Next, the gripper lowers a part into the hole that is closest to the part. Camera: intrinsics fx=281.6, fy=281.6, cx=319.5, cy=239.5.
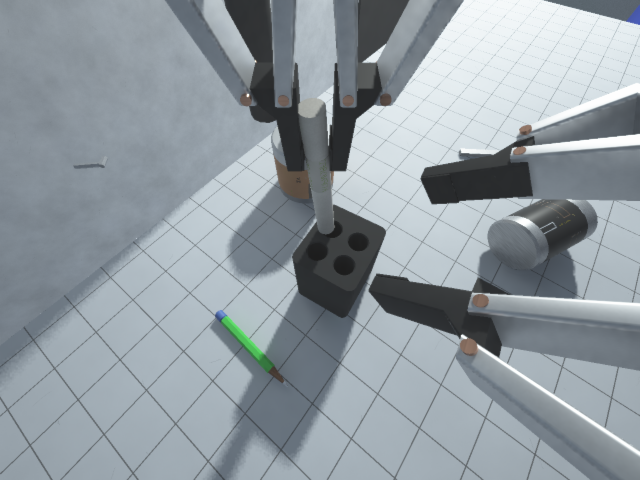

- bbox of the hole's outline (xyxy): [322, 221, 341, 237]
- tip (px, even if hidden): (326, 227)
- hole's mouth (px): (332, 229)
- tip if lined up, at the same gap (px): (332, 227)
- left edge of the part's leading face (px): (318, 227)
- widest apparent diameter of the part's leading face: 15 px
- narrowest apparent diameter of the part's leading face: 13 px
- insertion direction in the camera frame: [0.00, 0.51, 0.86]
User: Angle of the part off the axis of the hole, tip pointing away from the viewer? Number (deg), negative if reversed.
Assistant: 3.7
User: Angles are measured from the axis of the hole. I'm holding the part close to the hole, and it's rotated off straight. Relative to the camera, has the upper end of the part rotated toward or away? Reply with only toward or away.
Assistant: toward
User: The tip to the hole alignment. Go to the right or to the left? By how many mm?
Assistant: right, 4.9 mm
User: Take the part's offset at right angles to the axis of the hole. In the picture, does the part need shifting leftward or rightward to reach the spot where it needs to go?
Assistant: It needs shifting rightward.
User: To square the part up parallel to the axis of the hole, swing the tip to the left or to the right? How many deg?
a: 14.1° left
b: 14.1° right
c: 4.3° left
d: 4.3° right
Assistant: c
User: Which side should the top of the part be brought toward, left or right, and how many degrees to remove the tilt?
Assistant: Right, 4.3°
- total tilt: 5.7°
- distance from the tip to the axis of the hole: 5.0 mm
